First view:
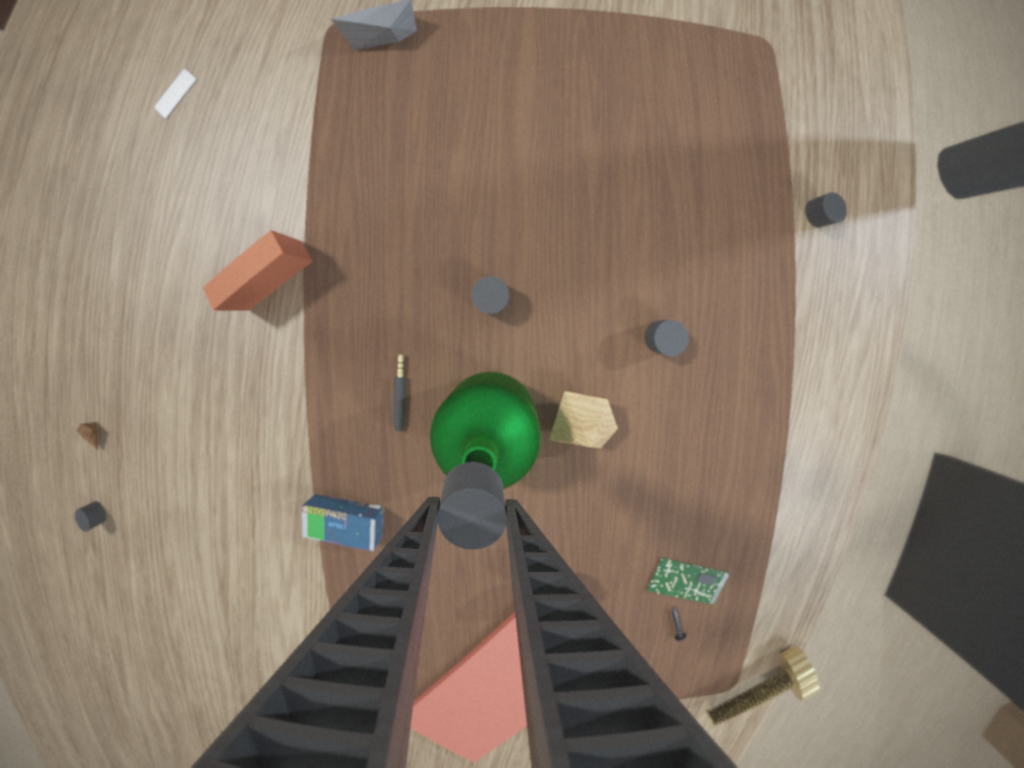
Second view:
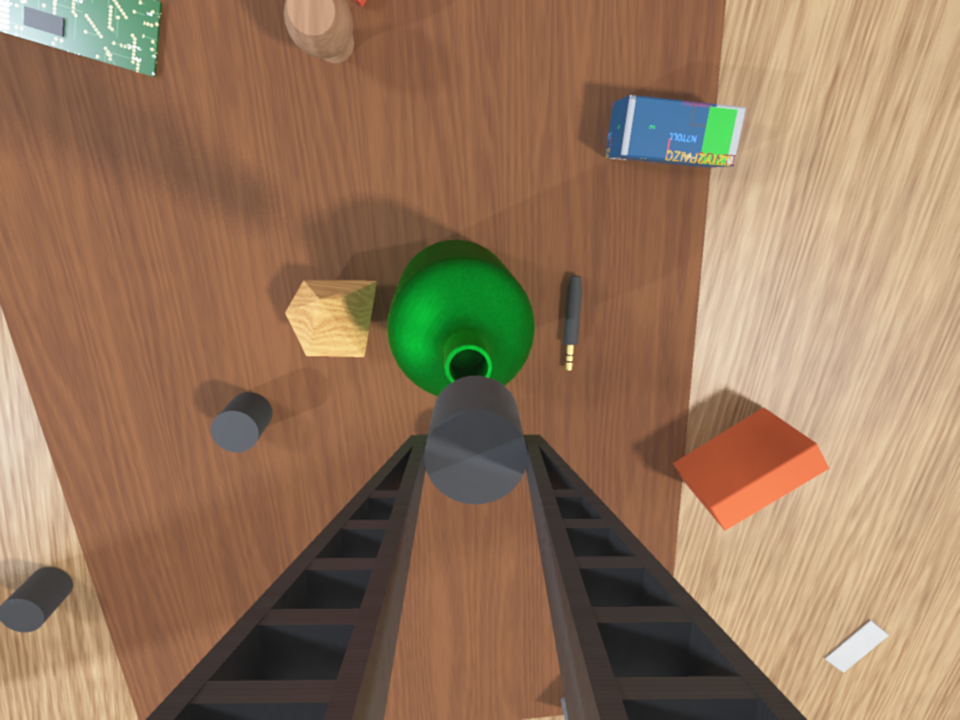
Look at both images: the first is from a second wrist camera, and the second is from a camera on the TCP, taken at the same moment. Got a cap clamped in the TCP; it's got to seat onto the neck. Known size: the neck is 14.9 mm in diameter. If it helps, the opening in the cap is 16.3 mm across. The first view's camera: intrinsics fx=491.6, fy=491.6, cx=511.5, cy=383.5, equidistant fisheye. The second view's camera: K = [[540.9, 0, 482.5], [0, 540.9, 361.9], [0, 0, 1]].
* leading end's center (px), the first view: x=472, y=490
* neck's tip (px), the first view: x=478, y=463
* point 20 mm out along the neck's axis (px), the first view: x=475, y=478
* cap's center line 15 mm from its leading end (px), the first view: x=472, y=508
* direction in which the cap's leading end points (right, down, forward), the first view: [-0.06, -0.18, 0.98]
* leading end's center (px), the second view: x=475, y=416
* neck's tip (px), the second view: x=468, y=367
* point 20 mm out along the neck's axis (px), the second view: x=473, y=391
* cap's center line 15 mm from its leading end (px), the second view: x=475, y=440
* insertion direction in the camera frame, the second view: [-0.09, -0.32, 0.94]
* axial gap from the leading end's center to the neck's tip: 35.2 mm
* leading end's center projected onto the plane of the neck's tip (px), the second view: x=467, y=369
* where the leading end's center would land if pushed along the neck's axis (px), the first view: x=479, y=462
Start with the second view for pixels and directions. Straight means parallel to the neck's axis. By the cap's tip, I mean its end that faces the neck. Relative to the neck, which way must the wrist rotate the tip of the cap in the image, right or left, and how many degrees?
Left, 4 degrees
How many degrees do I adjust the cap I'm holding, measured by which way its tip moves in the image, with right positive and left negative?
-4°
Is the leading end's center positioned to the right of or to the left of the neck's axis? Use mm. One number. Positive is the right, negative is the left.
-0.5
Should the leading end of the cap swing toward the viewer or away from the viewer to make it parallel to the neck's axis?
toward
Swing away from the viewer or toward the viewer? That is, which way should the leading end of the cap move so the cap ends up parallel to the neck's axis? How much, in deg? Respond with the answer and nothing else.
4 deg toward
